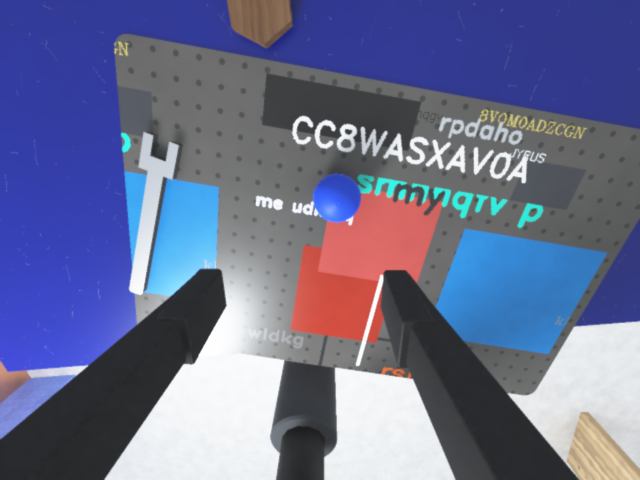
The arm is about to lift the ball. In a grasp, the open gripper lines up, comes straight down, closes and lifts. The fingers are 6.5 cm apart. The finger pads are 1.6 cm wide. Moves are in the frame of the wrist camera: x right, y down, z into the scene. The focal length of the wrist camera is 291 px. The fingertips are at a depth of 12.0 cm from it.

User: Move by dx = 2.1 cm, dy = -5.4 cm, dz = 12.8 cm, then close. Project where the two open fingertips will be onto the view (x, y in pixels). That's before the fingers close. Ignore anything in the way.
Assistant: (298, 200) and (374, 200)

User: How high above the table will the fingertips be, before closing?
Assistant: 3.6 cm

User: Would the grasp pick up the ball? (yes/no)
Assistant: no

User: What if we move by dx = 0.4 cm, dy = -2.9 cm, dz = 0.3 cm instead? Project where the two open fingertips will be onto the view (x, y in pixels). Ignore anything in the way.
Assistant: (236, 219) and (389, 219)

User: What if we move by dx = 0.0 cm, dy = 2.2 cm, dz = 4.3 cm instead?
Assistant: (249, 314) and (365, 315)
